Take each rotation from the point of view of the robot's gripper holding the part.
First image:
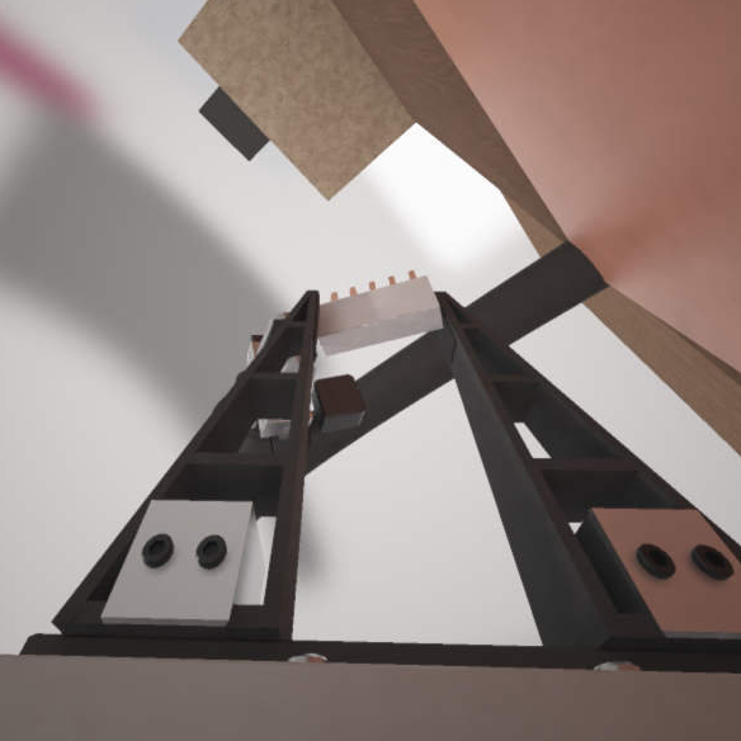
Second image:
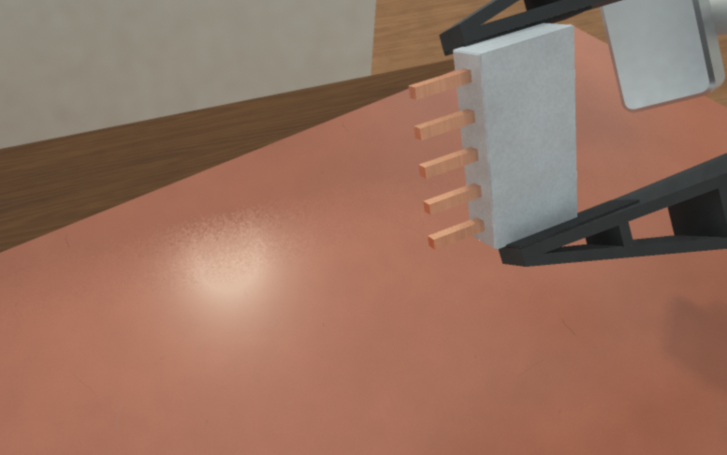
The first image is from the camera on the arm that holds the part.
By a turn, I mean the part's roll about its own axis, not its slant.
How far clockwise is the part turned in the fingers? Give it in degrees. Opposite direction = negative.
-18
